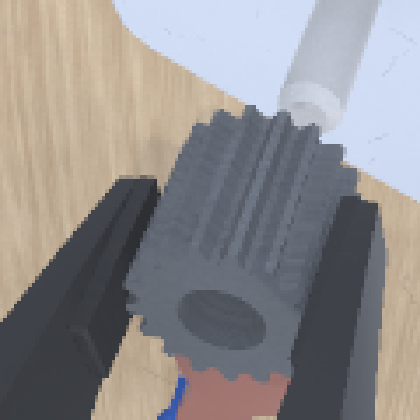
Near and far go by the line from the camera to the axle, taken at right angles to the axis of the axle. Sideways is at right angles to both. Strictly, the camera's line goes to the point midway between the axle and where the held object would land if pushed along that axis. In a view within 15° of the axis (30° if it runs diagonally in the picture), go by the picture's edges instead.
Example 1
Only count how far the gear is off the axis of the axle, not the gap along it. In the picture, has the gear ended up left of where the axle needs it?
Yes
